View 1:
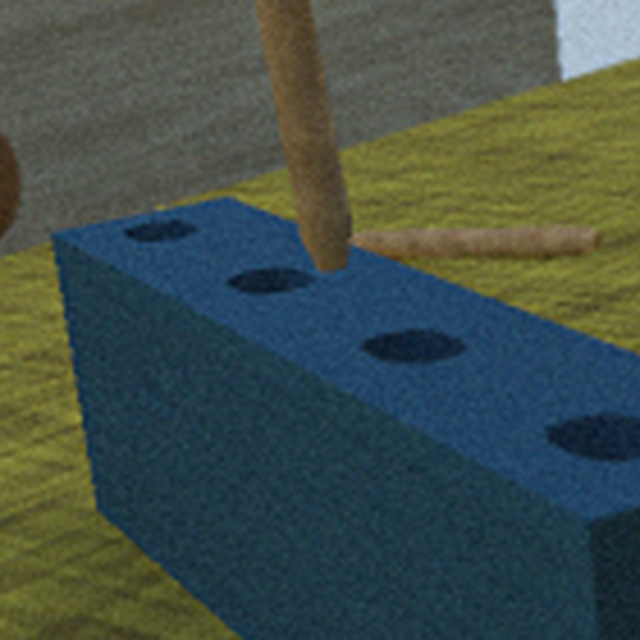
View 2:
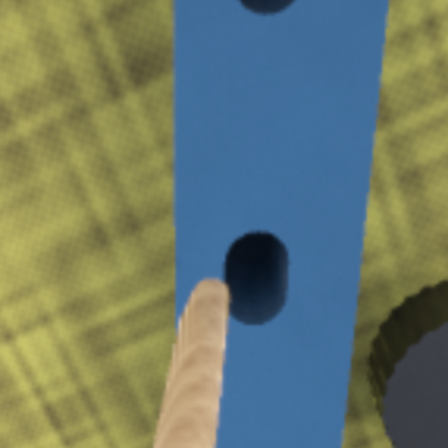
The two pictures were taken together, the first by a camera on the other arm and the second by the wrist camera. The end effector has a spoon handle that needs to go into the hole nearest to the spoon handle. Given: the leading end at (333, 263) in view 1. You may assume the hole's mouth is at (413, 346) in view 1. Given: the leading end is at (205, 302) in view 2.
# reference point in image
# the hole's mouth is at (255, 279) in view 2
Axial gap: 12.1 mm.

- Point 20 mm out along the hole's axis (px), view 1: (394, 185)
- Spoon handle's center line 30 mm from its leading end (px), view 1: (285, 12)
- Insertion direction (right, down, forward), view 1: [0.12, 0.94, 0.31]
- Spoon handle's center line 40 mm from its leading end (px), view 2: (188, 411)
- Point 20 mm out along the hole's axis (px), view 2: (263, 322)
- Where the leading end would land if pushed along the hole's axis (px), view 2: (204, 277)
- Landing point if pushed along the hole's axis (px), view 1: (345, 361)
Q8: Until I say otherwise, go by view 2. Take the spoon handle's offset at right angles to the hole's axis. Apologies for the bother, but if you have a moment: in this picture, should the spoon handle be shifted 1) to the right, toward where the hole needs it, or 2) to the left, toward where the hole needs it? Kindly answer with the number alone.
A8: 1
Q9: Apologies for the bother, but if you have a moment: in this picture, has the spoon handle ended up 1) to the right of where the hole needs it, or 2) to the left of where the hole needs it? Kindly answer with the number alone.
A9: 2
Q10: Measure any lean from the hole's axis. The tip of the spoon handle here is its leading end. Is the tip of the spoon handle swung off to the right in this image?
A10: Yes.
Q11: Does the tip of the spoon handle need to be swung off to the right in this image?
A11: No.
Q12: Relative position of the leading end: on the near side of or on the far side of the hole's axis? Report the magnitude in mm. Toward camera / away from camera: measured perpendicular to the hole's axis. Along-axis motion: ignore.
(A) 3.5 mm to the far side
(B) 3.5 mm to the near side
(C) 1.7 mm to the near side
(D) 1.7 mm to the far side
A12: C
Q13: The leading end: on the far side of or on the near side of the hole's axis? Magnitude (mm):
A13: Near side, 1.7 mm
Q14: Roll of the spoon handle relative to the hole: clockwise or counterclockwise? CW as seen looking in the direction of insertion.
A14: Clockwise
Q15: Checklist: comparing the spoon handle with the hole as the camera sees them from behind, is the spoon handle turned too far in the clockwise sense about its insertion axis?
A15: Yes
